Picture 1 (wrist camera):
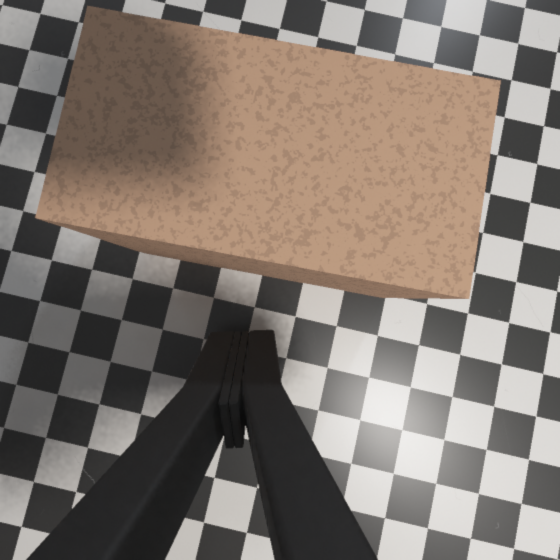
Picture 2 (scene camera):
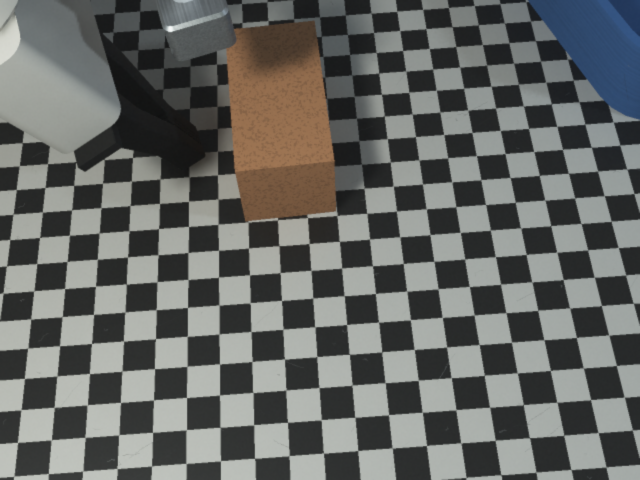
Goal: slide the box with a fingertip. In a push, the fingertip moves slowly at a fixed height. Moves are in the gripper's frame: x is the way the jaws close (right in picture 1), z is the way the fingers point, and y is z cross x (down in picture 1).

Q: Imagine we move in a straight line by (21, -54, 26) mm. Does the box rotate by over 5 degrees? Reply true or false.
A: true

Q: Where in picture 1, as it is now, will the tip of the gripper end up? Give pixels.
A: (293, 193)

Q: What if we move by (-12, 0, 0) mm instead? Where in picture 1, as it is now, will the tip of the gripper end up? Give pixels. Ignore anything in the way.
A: (212, 351)
